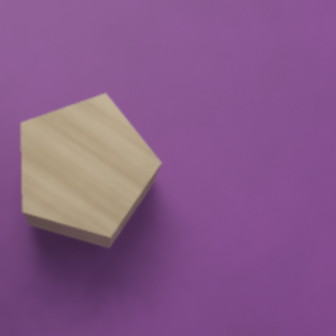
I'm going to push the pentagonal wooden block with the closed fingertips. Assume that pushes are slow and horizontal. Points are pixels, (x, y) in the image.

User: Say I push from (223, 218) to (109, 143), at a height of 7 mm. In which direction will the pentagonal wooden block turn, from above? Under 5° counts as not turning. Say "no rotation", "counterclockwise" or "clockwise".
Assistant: counterclockwise
